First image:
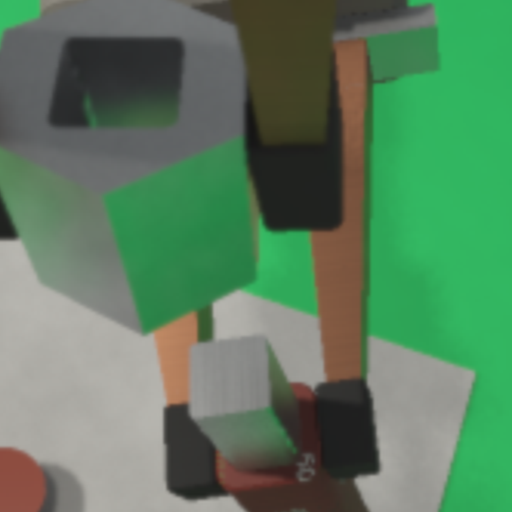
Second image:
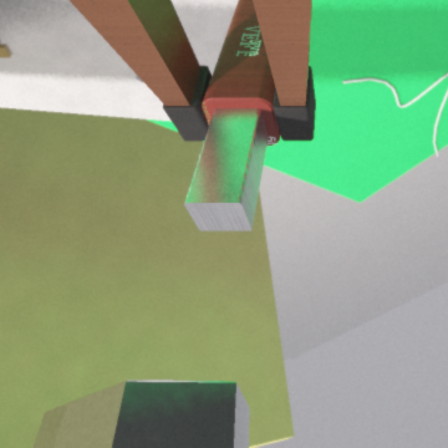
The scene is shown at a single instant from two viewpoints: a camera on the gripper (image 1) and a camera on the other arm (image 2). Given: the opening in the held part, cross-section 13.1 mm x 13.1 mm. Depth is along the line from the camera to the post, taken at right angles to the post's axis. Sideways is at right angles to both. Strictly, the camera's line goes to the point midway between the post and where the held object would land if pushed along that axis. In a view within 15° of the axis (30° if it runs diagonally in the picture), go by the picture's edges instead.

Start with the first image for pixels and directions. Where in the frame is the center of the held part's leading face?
(155, 233)
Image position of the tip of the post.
(229, 375)
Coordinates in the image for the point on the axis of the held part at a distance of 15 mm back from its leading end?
(137, 158)
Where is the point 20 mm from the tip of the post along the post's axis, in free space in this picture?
(195, 323)
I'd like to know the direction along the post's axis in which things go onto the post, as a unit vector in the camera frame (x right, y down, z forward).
[0.09, 0.50, 0.86]
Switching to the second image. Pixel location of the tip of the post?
(219, 217)
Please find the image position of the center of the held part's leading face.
(159, 408)
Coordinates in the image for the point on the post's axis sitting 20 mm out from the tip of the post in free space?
(197, 306)
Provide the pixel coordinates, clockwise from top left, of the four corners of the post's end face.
(182, 202), (241, 202), (252, 231), (200, 231)
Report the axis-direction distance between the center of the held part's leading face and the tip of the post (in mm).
38
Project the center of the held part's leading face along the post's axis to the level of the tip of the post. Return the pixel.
(212, 206)
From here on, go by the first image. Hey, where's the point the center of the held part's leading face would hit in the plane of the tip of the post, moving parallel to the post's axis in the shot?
(225, 348)
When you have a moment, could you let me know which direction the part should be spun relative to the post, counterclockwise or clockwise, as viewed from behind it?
Counterclockwise
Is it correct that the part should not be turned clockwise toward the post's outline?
Yes
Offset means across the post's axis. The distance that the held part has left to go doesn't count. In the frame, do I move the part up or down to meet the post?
down
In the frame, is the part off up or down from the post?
up
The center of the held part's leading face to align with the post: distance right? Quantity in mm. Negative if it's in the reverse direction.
1
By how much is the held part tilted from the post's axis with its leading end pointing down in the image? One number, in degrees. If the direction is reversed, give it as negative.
6
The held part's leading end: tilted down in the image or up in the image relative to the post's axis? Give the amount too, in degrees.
6° down
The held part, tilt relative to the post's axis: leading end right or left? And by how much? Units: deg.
8° left
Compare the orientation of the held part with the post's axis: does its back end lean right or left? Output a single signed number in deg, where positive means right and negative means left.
8
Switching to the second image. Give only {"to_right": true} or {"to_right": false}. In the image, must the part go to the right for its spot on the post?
{"to_right": true}
